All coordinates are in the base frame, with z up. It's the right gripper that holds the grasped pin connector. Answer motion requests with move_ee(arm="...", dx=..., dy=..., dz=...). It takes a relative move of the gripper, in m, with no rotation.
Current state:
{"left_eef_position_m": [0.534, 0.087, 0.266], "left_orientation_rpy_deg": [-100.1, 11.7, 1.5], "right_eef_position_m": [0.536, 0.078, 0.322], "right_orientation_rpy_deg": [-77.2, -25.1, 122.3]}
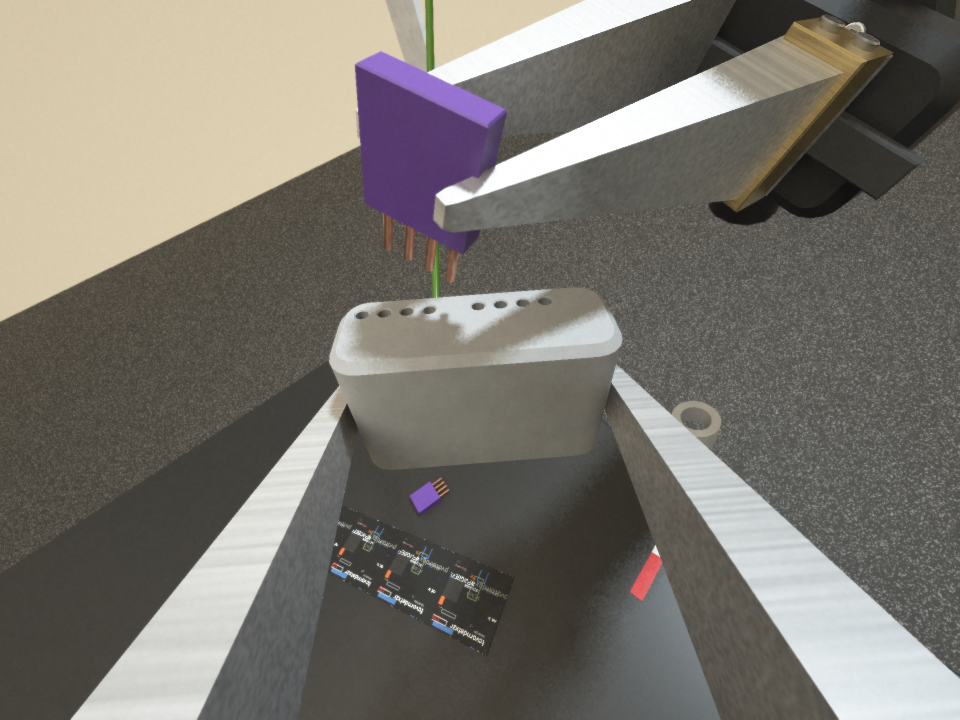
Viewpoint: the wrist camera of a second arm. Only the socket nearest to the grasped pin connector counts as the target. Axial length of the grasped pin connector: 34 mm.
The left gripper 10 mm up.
move_ee(arm="left", dx=0.000, dy=0.000, dz=0.010)

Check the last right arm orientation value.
[-77.2, -25.1, 122.3]
